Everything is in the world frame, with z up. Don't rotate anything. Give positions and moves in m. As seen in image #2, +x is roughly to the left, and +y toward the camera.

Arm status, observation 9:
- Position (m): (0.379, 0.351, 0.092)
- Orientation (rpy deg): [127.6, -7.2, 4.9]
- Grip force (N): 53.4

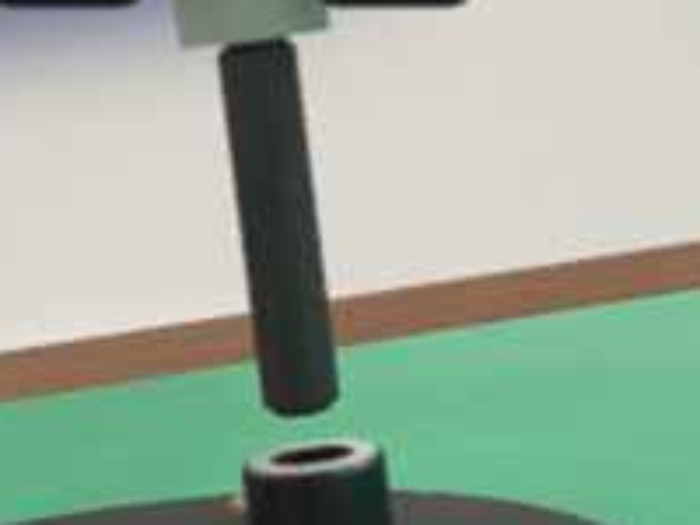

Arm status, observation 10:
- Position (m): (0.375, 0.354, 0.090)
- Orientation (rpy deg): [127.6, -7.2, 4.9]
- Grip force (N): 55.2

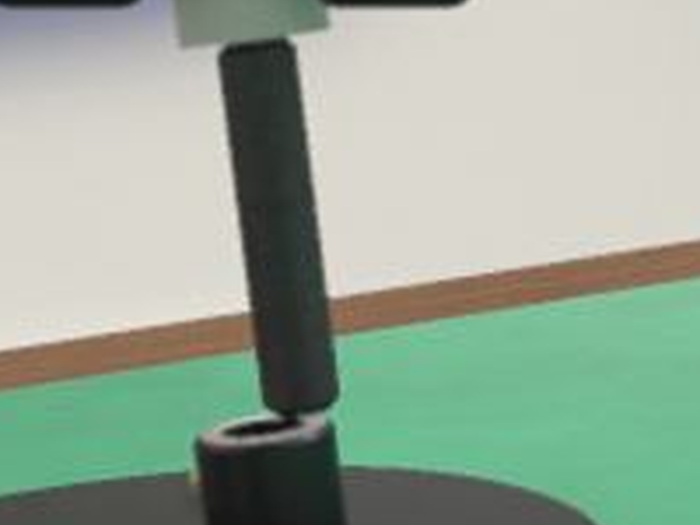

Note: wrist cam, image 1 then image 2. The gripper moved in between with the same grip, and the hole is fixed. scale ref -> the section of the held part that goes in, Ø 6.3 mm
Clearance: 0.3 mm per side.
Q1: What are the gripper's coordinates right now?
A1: (0.375, 0.354, 0.090)
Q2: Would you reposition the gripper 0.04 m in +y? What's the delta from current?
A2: (0.000, 0.040, 0.000)
